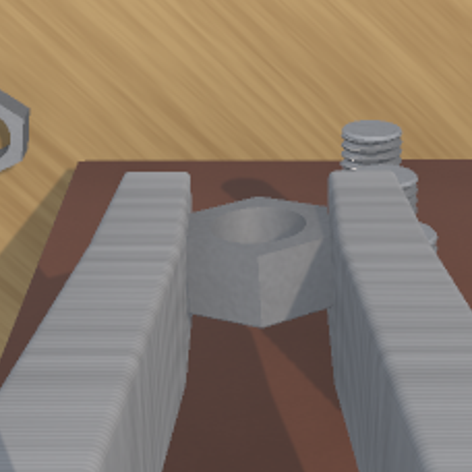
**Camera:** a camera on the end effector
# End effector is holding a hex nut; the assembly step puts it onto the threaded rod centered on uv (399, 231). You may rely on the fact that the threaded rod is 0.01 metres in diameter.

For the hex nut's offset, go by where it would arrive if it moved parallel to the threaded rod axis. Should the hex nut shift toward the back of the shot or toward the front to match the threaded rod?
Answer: Toward the back

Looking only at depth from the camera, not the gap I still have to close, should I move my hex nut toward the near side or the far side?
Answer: Toward the far side.

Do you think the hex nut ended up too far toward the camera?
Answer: Yes

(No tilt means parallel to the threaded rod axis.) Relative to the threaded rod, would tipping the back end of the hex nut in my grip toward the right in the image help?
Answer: Yes

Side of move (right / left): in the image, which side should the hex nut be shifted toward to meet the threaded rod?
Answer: Right

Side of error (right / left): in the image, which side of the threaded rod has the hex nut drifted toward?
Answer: Left
